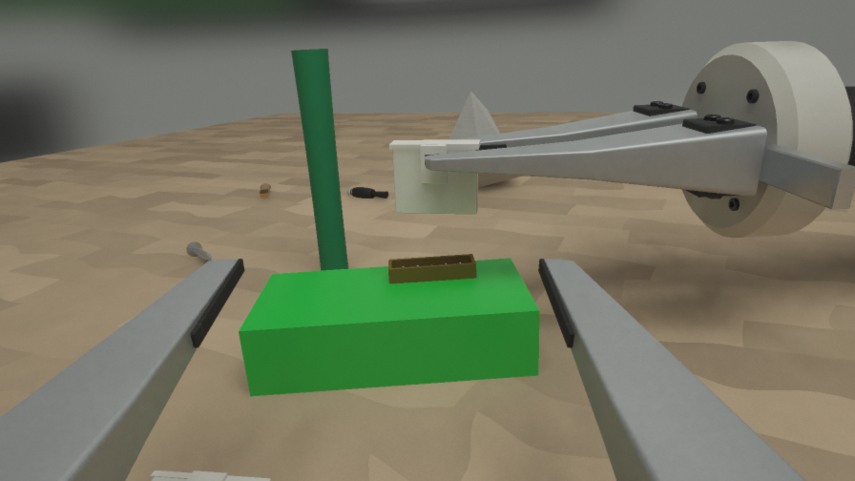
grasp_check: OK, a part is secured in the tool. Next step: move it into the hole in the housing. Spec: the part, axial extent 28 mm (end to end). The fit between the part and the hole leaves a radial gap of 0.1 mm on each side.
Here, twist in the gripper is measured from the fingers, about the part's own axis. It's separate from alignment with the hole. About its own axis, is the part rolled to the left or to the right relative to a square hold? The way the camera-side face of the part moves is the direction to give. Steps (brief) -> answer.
Across its leading end, its midline runs from (397, 209) to (477, 211)
Square in the fingers, that would run from (396, 212) to (477, 208)
So it's rolled about 12° to the left
Final answer: left
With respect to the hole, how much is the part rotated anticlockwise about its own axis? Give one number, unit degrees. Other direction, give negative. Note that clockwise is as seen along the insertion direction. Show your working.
Across its leading end, its midline runs from (397, 209) to (477, 211)
Matched to the hole, that would run from (396, 212) to (477, 208)
So it's rolled about 12° clockwise
Final answer: -12
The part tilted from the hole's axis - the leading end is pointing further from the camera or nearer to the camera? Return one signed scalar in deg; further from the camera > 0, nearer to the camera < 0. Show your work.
Leading end at (437, 210)
20 mm back along its center line: (435, 162)
If it were straight, that would be at (434, 162)
The difference has a component of 0.3 px nearer to the camera
At about 0.49 px/mm, that's 0.3 / 0.49 = 0.6 mm
Its top leans asin(0.6 / 20) = 2° that way, so its leading end points further from the camera
Final answer: 2
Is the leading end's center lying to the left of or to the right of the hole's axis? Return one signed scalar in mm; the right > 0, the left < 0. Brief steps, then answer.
Leading end at (437, 210), hole at (431, 261)
Gap along the axis ≈ 21.9 mm
Pushed straight in, it lands at (439, 260)
Its miss has a component of 7.9 px to the right
Scale that way ≈ 2.38 px/mm
Offset = 7.9 / 2.38 = 3.3 mm
Final answer: 3.3
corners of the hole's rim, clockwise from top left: (391, 260), (469, 255), (472, 262), (391, 268)
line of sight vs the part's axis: 72°
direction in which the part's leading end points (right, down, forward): [0.03, 0.94, 0.34]
